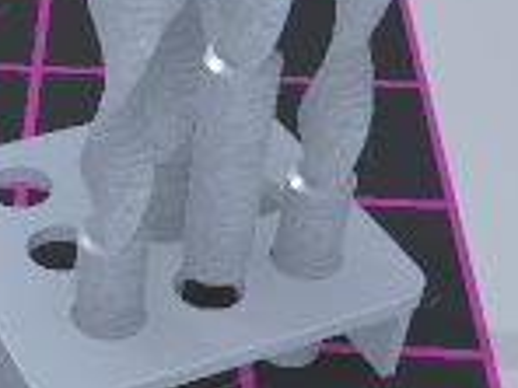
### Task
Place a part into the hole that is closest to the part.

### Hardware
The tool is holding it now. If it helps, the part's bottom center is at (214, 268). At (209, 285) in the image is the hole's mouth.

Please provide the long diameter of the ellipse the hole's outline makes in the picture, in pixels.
73 px

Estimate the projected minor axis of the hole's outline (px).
48 px

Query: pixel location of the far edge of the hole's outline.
(212, 262)

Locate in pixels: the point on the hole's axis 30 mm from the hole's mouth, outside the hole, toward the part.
(227, 151)

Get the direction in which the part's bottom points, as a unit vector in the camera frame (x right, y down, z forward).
[-0.01, 0.67, 0.75]

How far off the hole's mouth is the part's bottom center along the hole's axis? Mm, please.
4 mm

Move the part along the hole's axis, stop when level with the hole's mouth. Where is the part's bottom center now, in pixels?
(212, 285)

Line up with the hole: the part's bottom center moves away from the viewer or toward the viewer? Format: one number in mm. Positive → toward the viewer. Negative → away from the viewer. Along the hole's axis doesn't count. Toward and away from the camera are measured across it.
0

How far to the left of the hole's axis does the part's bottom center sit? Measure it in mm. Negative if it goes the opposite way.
-1
